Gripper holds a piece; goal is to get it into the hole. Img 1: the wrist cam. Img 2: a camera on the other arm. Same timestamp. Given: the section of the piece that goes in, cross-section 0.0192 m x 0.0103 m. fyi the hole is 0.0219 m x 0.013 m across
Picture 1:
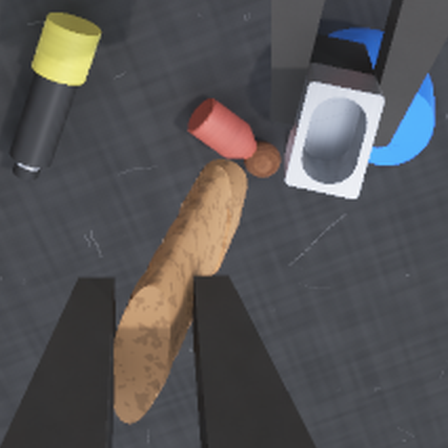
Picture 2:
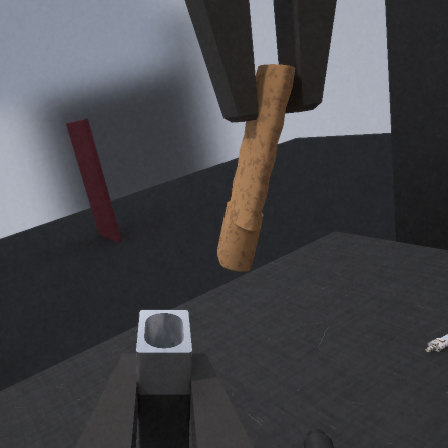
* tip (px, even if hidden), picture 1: [220, 197]
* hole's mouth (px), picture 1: [333, 141]
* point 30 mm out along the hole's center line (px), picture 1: [342, 193]
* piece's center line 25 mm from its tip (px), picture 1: [192, 251]
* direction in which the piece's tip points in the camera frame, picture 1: [0.28, -0.30, 0.91]
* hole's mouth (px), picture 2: [164, 329]
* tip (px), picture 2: [233, 261]
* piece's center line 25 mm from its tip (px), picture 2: [249, 188]
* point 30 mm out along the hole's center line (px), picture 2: [164, 246]
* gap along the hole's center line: 20.2 mm
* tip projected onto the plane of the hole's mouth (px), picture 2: [229, 312]
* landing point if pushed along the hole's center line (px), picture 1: [225, 162]

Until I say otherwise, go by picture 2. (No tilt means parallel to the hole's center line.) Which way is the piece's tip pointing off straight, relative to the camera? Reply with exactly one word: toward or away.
toward

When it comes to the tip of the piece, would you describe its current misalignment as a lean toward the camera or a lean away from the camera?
Toward

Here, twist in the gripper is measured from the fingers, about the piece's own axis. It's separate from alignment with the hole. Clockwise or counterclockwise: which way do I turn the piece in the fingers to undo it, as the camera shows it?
counterclockwise

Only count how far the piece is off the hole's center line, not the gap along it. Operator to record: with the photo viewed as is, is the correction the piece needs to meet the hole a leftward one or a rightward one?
Leftward

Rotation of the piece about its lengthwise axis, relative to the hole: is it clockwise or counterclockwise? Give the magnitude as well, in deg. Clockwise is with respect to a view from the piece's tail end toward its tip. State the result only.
0°

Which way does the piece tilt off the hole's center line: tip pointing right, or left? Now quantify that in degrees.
8° left

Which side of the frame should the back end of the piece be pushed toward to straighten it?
Left

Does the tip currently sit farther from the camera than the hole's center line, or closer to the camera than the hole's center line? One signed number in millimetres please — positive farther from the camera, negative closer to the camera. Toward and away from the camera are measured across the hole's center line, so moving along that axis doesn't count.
13.0

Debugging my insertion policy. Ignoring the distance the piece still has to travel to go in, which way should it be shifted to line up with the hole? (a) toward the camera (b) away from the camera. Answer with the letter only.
a

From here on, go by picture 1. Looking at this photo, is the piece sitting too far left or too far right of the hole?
It's sitting too far left.
